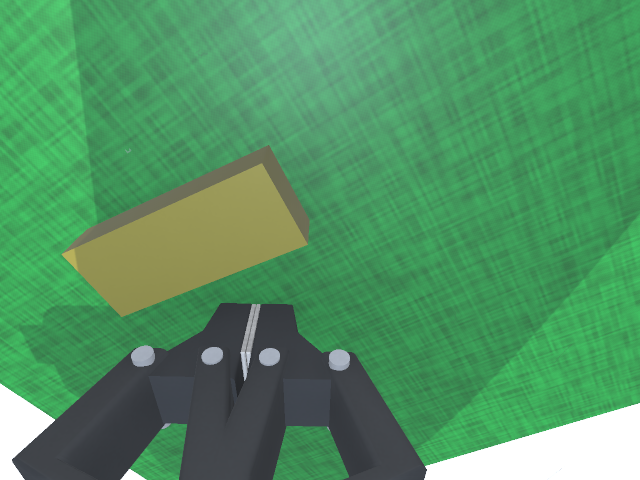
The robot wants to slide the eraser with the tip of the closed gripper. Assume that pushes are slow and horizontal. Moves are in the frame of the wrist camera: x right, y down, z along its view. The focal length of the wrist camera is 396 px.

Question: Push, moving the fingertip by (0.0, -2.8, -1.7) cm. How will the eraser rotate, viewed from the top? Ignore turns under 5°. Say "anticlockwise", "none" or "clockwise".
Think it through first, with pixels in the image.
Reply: The push goes from (258, 326) to (246, 223).
In the image, it goes mostly up.
The center of mass is at (190, 236).
The push's line passes right of the center of mass.
Pushing up, right of the center of mass, turns it counterclockwise.
Answer: anticlockwise

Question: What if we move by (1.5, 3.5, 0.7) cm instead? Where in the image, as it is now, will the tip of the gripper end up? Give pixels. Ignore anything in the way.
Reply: (312, 440)

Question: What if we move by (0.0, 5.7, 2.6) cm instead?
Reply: (270, 478)
